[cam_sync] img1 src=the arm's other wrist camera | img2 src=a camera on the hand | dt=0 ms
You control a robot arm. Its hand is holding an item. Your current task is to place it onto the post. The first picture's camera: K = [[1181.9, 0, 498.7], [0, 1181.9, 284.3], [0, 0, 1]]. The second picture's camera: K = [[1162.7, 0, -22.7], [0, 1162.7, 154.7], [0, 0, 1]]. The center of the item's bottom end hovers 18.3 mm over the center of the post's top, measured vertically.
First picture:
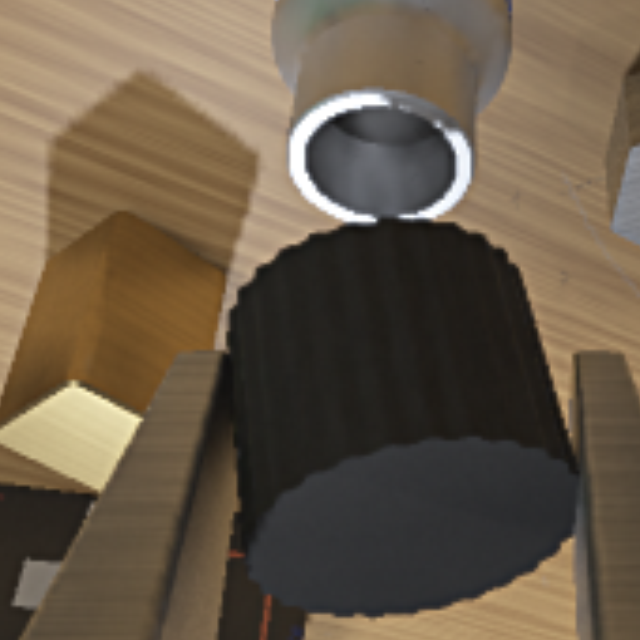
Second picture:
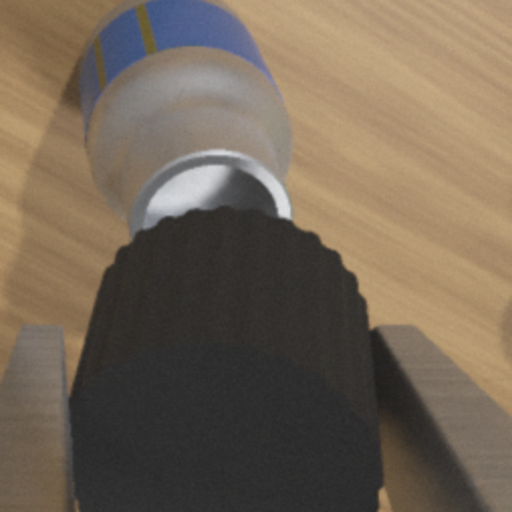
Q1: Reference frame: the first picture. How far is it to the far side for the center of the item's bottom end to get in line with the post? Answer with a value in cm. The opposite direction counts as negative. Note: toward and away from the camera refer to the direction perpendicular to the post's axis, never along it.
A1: 0.0
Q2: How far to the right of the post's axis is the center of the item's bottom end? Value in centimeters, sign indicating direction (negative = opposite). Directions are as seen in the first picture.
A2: +0.1
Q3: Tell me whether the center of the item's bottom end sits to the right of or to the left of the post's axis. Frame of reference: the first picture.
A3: right
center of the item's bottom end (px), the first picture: (379, 321)
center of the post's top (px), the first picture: (380, 164)
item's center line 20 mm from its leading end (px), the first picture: (418, 534)
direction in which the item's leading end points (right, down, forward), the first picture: [-0.20, -0.75, 0.63]
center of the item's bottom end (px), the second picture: (228, 322)
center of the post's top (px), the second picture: (211, 224)
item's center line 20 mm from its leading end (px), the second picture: (215, 469)
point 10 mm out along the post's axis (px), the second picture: (225, 276)
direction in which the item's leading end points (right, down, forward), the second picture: [0.24, -0.45, 0.86]
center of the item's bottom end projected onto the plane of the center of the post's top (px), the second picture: (201, 221)
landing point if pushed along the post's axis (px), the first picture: (392, 167)
